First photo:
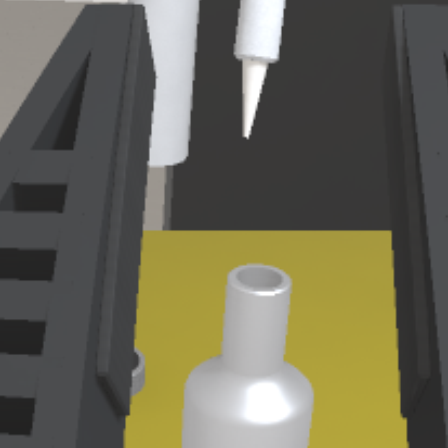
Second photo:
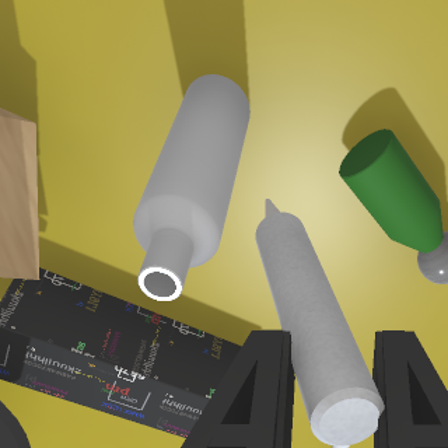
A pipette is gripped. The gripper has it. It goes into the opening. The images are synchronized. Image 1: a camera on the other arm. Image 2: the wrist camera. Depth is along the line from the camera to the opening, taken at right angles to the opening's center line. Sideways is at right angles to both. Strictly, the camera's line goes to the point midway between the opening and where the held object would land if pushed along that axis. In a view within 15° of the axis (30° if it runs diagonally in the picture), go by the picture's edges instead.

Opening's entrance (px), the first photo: [259, 277]
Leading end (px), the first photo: [246, 137]
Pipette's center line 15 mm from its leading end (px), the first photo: [253, 72]
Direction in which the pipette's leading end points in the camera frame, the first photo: [-0.12, 0.99, 0.00]
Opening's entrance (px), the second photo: [160, 284]
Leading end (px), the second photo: [267, 201]
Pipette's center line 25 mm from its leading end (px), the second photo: [285, 249]
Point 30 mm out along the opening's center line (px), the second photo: [135, 360]
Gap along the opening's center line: 12.0 mm
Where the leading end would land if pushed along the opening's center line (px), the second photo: [271, 174]
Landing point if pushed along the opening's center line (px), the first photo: [242, 185]
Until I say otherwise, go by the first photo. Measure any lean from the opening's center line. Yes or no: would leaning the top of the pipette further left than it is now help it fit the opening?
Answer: yes
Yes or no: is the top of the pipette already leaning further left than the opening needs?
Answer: no
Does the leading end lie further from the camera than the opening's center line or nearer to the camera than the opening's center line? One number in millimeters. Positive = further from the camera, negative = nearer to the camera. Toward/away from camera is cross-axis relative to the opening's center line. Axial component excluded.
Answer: 47.0
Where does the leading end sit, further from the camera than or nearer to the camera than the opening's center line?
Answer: Further
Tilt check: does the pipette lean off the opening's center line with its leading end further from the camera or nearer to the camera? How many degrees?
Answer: 16° nearer
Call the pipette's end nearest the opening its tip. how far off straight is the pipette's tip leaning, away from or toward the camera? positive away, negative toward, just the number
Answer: -16°
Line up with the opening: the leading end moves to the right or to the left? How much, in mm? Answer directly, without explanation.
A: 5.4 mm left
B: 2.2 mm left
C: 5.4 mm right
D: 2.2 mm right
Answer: C
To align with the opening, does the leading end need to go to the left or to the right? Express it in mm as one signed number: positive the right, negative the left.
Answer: 5.4
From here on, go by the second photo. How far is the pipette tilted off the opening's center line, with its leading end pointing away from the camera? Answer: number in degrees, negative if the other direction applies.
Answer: 13
